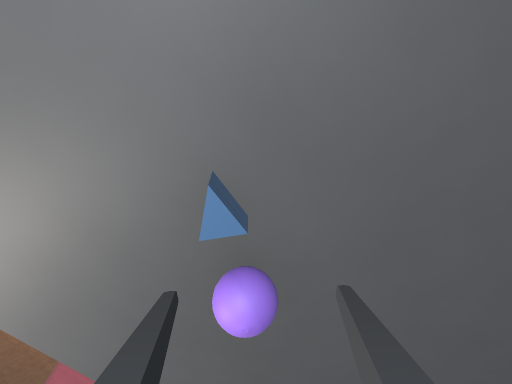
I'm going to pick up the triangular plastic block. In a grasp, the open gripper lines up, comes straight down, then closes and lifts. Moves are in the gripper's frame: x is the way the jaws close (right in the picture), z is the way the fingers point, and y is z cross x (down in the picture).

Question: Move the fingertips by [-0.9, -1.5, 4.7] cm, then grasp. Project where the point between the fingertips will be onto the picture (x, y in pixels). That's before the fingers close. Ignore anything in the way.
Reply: [240, 216]

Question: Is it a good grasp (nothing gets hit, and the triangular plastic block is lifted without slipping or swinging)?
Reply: Yes
